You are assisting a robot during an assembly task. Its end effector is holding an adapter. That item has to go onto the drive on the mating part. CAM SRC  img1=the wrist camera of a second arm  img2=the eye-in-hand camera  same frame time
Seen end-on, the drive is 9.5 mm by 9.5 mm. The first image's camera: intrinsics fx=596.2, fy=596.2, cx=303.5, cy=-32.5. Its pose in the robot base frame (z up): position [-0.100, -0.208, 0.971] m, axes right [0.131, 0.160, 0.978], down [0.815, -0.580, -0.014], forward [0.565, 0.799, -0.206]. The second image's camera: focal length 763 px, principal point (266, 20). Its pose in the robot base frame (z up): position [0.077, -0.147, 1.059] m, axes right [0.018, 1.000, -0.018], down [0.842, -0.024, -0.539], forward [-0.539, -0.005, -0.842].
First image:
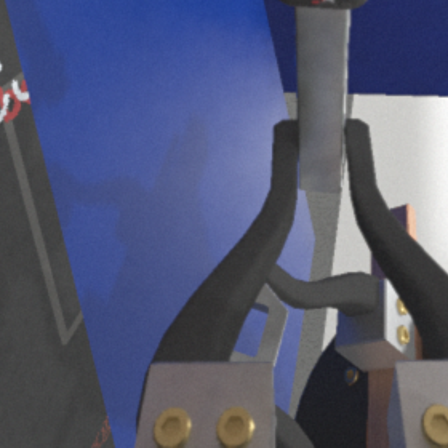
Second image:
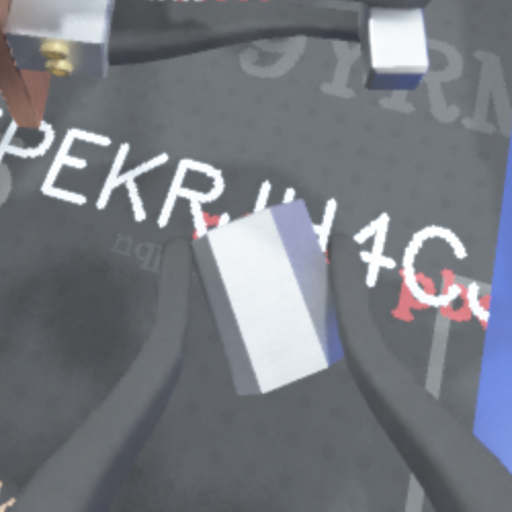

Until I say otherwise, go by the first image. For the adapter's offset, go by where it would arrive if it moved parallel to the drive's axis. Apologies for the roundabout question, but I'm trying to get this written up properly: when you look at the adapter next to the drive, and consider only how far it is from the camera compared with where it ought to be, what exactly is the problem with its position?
It's too close to the camera

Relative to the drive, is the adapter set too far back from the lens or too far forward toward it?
Too far forward toward the lens, 21.8 mm.

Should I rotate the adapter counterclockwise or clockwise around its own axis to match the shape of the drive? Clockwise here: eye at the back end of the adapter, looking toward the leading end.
Clockwise

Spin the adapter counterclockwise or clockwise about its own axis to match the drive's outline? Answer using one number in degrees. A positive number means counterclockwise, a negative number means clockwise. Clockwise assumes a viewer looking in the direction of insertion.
-9.4

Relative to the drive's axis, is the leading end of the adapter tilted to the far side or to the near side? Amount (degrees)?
Near side, 20.8°

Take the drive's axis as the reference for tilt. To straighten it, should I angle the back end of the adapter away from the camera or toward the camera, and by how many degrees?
Toward the camera, 20.8 degrees

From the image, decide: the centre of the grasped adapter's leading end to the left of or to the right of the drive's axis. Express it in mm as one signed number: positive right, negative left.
-19.7
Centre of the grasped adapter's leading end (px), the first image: (241, 324)
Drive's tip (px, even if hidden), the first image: (321, 176)
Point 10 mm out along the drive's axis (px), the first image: (320, 201)
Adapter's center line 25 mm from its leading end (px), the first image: (244, 329)
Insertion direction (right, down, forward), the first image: [-0.01, -0.81, -0.59]
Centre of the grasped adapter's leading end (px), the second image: (244, 220)
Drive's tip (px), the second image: (396, 81)
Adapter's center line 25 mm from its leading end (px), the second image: (298, 369)
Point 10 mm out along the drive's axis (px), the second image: (401, 139)
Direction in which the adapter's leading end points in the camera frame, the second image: [-0.36, -0.89, 0.30]
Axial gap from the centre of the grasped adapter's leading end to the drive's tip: 19.6 mm
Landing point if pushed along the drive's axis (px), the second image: (243, 112)
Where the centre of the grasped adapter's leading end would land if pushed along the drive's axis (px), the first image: (234, 279)
